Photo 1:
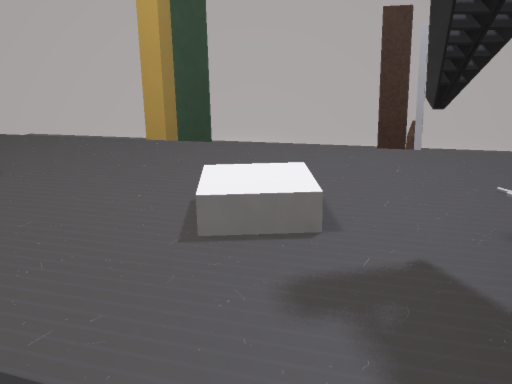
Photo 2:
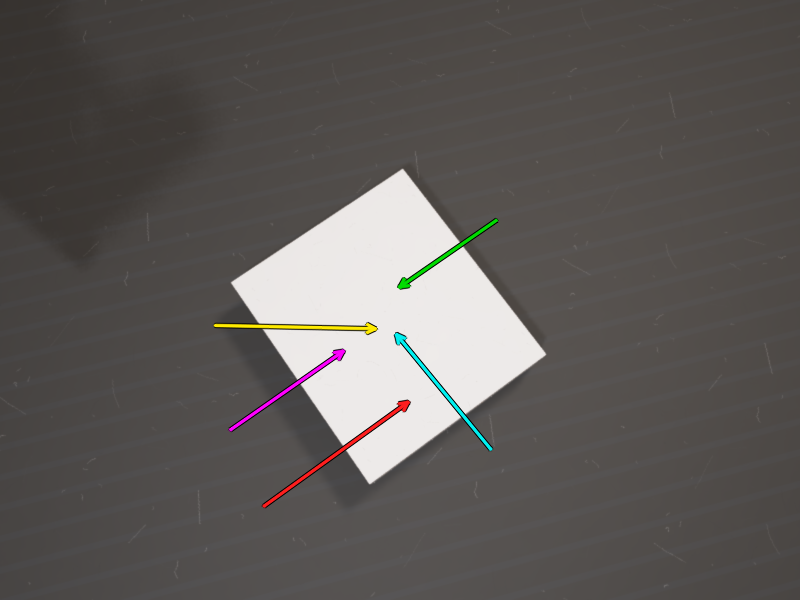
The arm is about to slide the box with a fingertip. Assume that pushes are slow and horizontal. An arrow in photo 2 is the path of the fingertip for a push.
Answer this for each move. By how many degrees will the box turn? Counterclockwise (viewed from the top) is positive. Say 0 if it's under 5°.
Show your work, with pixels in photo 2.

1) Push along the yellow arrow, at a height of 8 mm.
Center of mass: [387, 325]
Path: [215, 325] to [375, 328]
The line of the push goes through the center of mass.
The fingertip meets that side 37° from head-on, so it slides along it, and the force ends up left of the center of mass.
That turns it clockwise.
Answer: -22
